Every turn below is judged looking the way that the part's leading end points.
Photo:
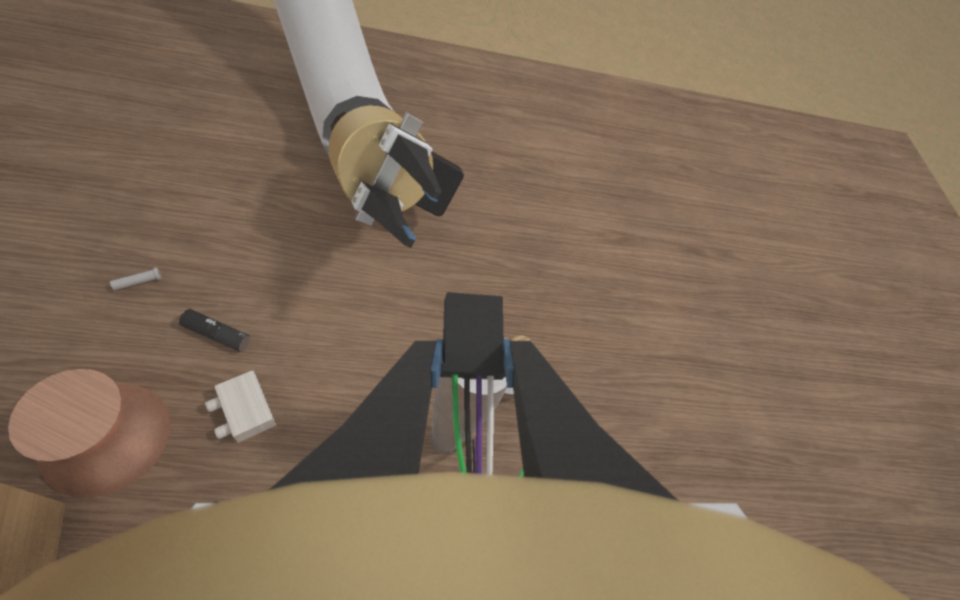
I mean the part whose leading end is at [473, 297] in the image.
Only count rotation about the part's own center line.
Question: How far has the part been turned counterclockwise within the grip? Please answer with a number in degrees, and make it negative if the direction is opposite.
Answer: -11
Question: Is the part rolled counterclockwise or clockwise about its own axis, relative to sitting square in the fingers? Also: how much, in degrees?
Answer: clockwise, 11 deg
